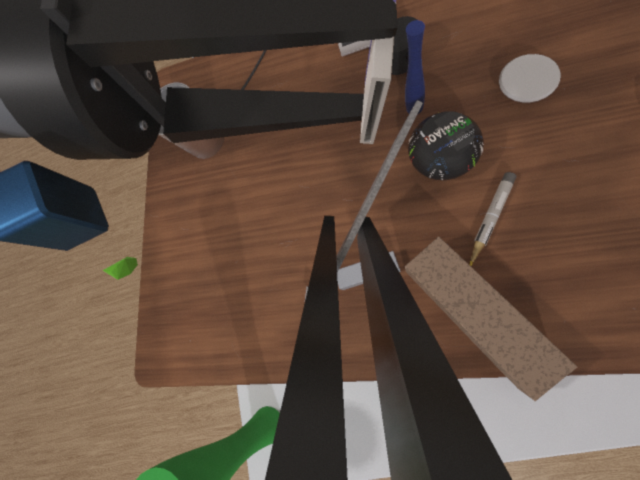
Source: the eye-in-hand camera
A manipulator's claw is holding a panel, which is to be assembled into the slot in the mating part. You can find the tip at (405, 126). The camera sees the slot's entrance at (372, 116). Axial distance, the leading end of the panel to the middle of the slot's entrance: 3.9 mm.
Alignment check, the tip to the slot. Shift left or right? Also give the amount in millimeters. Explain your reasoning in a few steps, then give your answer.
Tip at (405, 126), slot at (372, 116)
Gap along the axis ≈ 3.9 mm
Pushed straight in, it lands at (406, 118)
Its miss has a component of 33.8 px right
Scale that way ≈ 2.21 px/mm
Offset = 33.8 / 2.21 = 15.3 mm
Answer: 15.3 mm left
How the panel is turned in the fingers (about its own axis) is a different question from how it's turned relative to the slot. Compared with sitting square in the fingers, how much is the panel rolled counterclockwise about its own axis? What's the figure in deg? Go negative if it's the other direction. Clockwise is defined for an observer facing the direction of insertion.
2
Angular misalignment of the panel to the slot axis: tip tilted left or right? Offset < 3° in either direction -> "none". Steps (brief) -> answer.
Tip at (405, 126)
50 mm back along its center line: (356, 223)
If it were straight, that would be at (399, 232)
The difference has a component of 43.0 px left
At about 2.28 px/mm, that's 43.0 / 2.28 = 18.9 mm
Its rear end leans asin(18.9 / 50) = 22° that way, so its tip points right
Answer: right
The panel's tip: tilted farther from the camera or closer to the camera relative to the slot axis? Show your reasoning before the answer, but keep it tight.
If it were straight, the panel would be seen about 61° from end-on
It's seen about 66° from end-on
Its rear end leans 66 - 61 = 5° farther from the camera, so its tip points closer to the camera
Answer: closer
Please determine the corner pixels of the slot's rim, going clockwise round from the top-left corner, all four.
(376, 80), (385, 81), (370, 142), (363, 141)
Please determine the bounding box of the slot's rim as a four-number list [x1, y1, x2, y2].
[363, 80, 385, 142]
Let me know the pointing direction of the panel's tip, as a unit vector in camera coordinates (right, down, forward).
[0.45, -0.89, 0.00]
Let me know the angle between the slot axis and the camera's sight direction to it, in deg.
59
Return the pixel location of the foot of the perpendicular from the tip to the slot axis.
(371, 124)
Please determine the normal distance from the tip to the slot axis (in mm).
15.4
